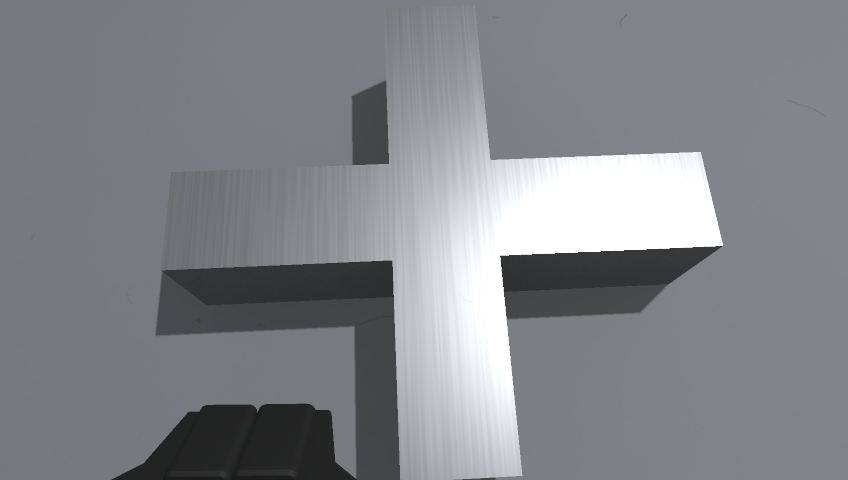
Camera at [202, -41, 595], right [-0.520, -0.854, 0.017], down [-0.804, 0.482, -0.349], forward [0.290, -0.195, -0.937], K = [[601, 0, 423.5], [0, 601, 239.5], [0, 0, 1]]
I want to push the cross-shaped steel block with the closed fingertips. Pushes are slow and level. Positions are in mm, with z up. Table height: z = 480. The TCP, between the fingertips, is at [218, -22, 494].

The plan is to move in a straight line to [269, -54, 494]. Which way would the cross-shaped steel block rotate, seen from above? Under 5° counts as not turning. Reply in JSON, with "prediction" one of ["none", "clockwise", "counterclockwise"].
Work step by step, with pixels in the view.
The push goes from [261, 435] to [293, 112].
In the view, it goes mostly up.
The center of mass is at [440, 232]. Projected to the push's height, it's at [440, 227].
The push's line passes left of the center of mass.
Pushing up, left of the center of mass, turns it clockwise.
Answer: {"prediction": "clockwise"}

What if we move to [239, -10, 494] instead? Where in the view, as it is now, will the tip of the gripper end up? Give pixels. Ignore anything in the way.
[139, 358]

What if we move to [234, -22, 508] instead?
[188, 330]
